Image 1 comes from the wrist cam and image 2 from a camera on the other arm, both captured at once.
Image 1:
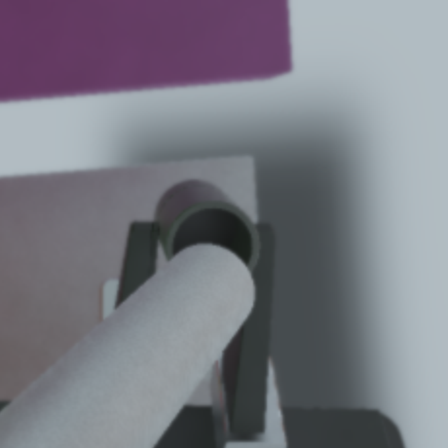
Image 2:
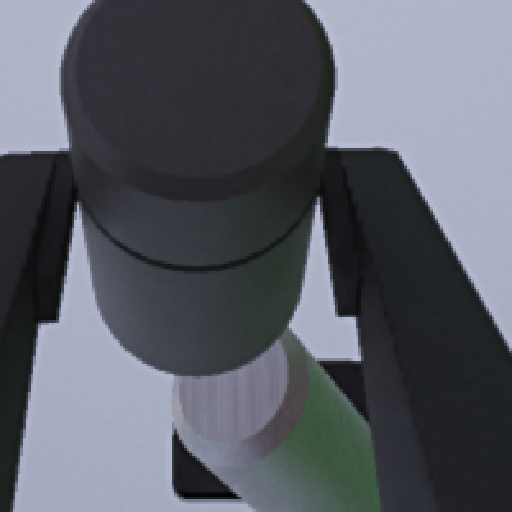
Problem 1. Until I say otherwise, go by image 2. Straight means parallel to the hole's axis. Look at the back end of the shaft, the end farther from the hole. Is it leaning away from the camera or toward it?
Toward it

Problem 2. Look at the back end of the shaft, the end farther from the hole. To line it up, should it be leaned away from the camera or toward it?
Away

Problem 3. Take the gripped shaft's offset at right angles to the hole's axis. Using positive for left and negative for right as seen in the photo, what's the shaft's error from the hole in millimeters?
-4 mm

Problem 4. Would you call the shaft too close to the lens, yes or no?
Yes

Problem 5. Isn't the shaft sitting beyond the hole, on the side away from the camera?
No

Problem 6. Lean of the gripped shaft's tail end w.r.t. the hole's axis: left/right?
right

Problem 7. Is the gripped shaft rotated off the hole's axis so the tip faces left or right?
left
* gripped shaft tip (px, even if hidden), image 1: (211, 286)
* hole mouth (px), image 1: (212, 247)
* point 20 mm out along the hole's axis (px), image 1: (224, 266)
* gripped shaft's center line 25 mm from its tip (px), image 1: (170, 330)
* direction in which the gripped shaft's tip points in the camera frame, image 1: [0.41, -0.25, 0.88]
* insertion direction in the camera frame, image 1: [0.02, -0.18, 0.98]
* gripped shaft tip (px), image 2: (233, 380)
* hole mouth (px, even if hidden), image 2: (198, 266)
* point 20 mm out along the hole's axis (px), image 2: (198, 335)
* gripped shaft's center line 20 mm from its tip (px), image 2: (289, 440)
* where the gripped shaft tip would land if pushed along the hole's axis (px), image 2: (239, 281)
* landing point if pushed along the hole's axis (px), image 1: (193, 253)
